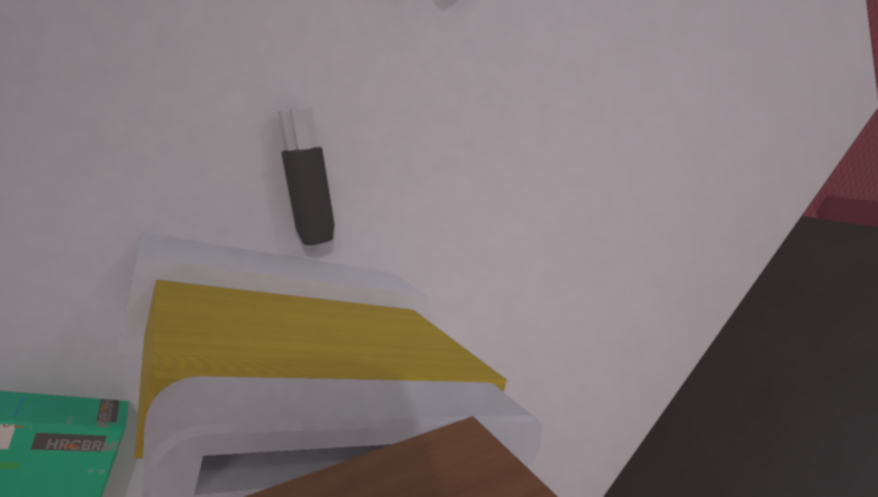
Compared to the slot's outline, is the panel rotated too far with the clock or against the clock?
against
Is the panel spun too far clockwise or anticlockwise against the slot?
anticlockwise
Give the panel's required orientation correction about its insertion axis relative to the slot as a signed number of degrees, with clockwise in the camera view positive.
17°
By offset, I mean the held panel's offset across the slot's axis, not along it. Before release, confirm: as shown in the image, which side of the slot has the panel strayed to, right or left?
Right
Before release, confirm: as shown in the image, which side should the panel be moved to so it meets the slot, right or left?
Left
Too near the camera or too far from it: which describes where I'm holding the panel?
Too near the camera.
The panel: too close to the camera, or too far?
Too close
